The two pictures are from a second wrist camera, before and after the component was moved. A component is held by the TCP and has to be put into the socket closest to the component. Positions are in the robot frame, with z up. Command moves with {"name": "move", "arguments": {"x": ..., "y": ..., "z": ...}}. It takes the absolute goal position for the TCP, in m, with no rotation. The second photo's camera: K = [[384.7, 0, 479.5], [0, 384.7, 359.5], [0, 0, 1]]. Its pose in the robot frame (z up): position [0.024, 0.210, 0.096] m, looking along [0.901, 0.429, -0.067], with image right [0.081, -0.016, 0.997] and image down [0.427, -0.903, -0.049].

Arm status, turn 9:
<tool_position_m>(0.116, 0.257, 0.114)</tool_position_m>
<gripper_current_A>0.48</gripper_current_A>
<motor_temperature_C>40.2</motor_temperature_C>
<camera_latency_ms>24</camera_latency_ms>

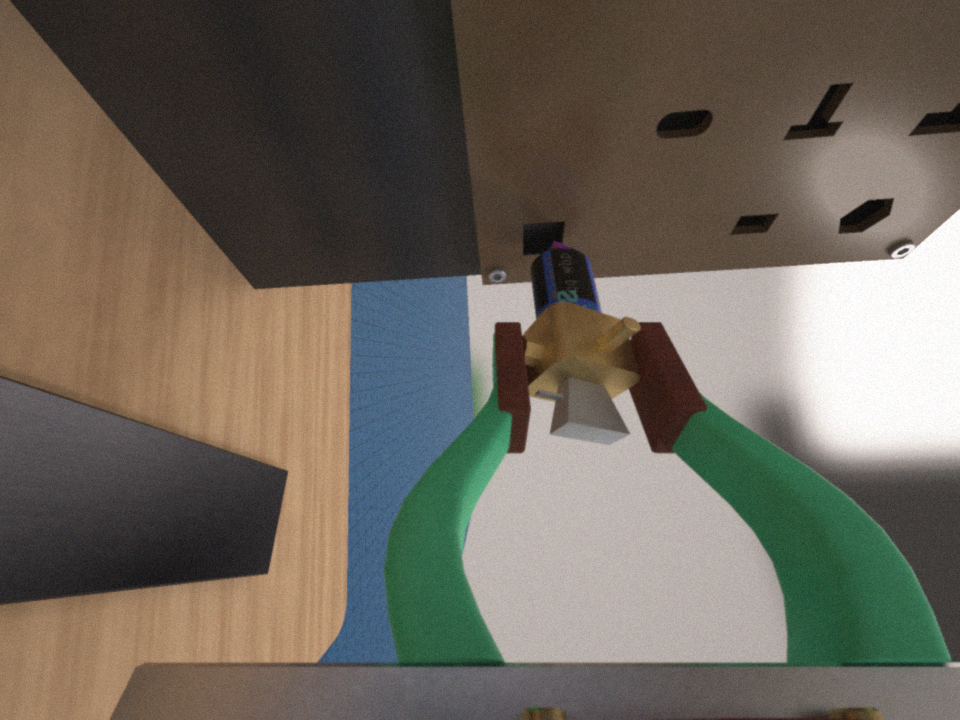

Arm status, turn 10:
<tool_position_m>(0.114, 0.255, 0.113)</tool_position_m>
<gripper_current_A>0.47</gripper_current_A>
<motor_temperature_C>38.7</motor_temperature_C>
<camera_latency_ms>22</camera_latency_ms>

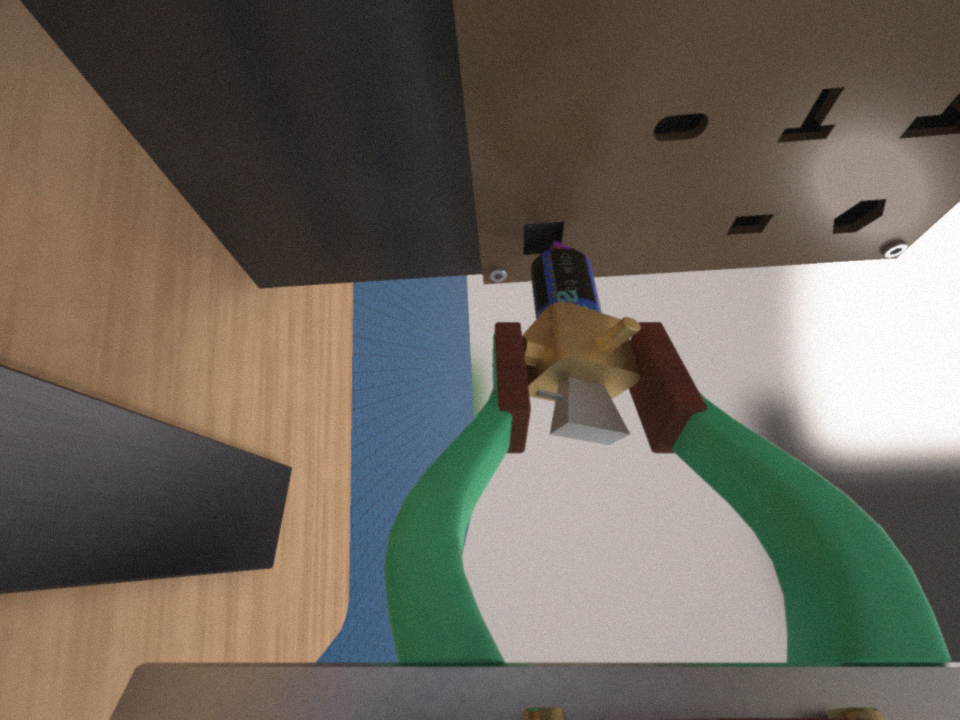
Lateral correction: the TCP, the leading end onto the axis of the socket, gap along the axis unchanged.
{"name": "move", "arguments": {"x": 0.114, "y": 0.255, "z": 0.109}}
